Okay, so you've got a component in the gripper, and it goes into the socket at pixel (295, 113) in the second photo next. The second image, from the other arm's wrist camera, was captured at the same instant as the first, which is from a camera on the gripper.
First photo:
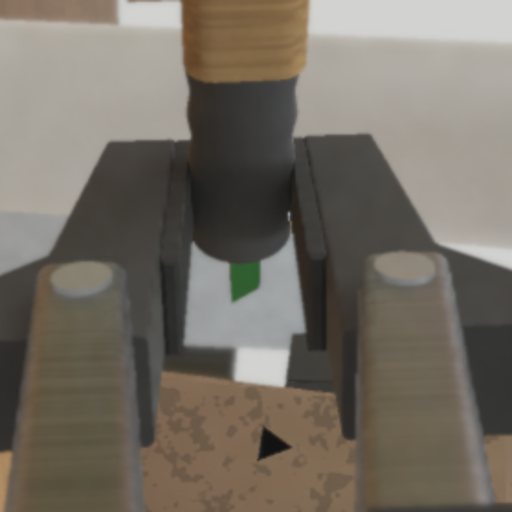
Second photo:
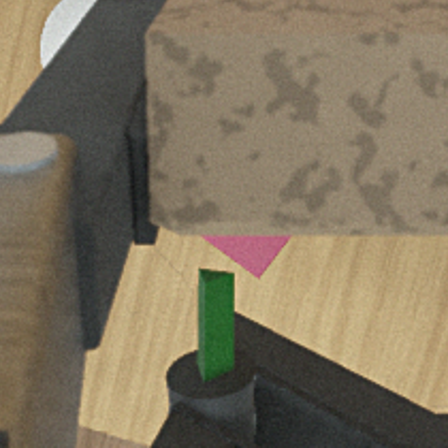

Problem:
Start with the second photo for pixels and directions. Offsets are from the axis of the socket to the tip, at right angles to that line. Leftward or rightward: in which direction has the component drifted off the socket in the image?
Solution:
Leftward
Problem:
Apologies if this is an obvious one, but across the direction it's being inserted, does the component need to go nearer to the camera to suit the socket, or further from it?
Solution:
nearer
